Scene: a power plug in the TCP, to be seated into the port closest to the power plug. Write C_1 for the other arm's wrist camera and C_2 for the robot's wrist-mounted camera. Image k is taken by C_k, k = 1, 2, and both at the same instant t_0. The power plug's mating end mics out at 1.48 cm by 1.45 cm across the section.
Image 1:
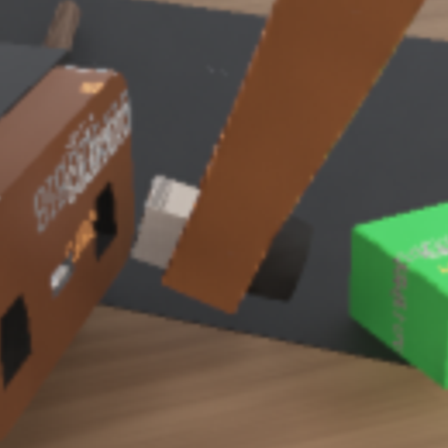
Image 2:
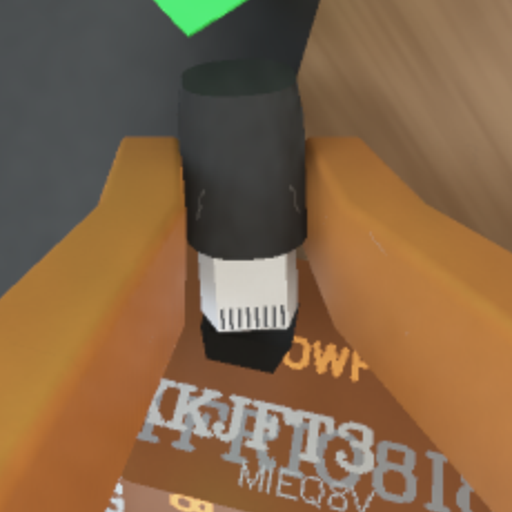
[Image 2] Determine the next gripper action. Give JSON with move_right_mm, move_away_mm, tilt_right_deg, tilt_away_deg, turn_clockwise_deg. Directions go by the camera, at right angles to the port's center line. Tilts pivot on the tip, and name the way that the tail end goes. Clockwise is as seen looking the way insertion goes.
{"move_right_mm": 0.1, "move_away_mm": 2.7, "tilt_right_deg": 7, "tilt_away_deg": -19, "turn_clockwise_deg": 15}
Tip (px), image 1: x=144, y=213
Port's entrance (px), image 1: x=104, y=219
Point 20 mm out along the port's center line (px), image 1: x=189, y=229
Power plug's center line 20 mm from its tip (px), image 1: x=228, y=240
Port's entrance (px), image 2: x=247, y=328
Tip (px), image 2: x=248, y=304
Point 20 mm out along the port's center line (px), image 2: x=255, y=245
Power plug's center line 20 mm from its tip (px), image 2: x=243, y=187
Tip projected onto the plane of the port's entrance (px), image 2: x=245, y=342
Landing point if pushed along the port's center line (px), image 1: x=103, y=208
